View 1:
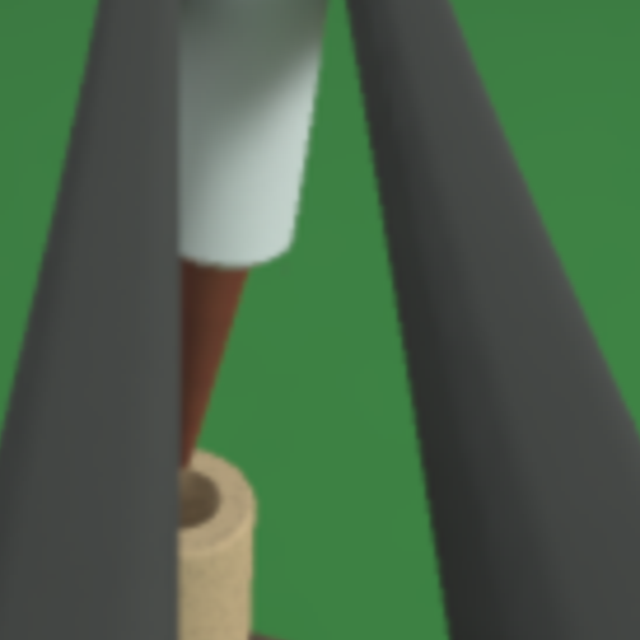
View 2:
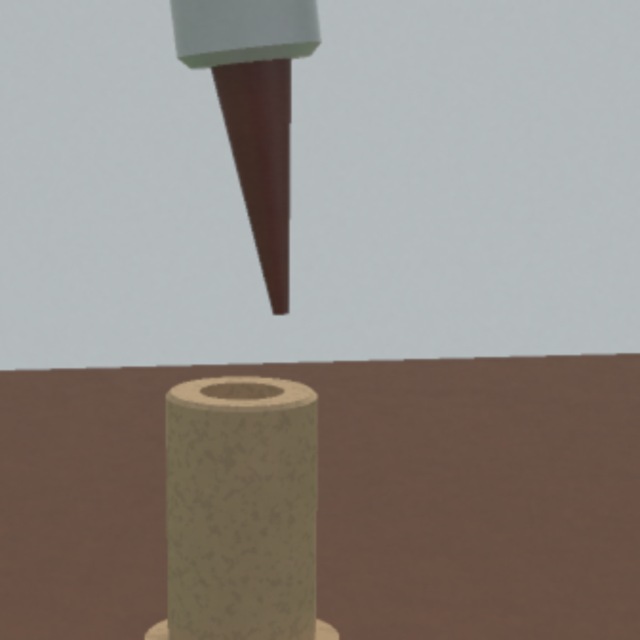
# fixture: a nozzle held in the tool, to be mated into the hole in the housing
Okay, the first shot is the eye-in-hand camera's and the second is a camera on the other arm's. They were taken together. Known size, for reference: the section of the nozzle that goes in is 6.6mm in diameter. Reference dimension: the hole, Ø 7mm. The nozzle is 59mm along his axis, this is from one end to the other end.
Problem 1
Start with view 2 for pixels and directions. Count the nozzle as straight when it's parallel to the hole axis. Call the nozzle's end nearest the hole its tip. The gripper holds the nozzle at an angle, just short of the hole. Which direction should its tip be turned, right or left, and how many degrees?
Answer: Left, 7 degrees
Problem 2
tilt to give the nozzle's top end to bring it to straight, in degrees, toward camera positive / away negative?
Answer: +5°
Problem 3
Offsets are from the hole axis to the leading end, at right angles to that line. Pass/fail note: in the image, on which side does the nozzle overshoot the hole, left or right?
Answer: Right
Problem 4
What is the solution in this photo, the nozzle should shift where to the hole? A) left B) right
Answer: A
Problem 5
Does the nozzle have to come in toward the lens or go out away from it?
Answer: in
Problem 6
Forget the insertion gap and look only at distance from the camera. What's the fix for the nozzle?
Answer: Move it toward the camera.
